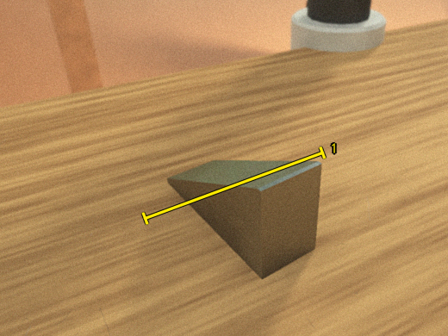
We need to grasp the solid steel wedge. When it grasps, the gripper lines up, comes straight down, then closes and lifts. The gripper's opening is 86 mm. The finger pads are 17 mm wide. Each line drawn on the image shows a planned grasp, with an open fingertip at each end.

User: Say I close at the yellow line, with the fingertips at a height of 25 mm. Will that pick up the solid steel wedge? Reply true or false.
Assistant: true
